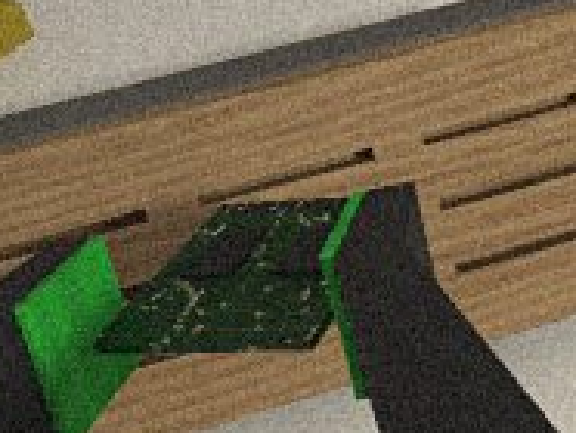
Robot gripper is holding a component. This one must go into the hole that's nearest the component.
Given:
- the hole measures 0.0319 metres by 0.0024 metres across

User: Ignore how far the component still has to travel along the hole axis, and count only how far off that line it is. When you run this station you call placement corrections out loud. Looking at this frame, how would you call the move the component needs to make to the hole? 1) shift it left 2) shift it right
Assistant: 1
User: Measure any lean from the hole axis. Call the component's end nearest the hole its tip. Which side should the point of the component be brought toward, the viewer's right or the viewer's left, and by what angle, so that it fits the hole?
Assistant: The viewer's left, 27°
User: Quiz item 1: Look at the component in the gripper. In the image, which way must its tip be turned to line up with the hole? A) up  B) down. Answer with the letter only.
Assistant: B
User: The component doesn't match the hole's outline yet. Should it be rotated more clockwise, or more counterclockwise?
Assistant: It should be rotated more counterclockwise.
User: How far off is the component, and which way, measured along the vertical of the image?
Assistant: 3.5 mm toward the top
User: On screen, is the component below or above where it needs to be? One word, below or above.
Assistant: above
